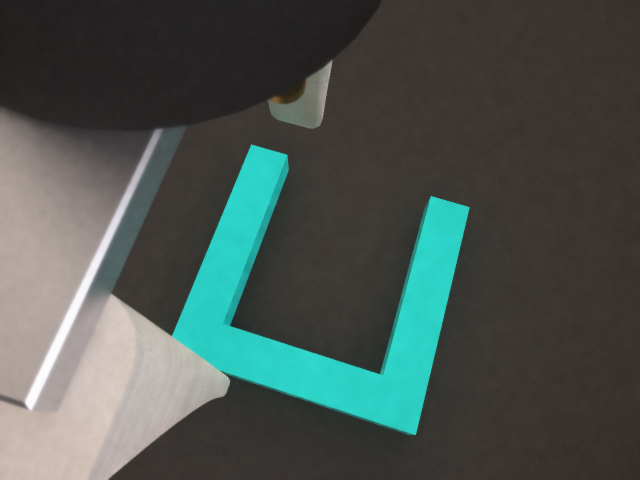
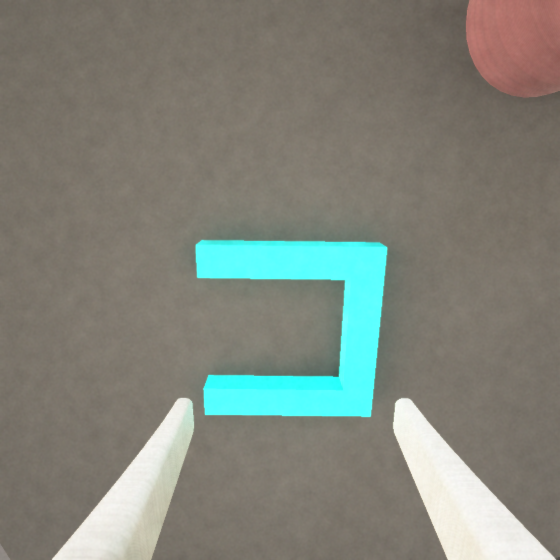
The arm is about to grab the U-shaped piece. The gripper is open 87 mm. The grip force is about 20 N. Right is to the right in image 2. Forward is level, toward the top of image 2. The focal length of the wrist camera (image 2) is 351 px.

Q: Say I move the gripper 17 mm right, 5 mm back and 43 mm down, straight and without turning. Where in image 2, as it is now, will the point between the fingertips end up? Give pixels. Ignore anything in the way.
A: (320, 372)

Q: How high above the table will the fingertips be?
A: -5 mm

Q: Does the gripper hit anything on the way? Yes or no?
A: Yes
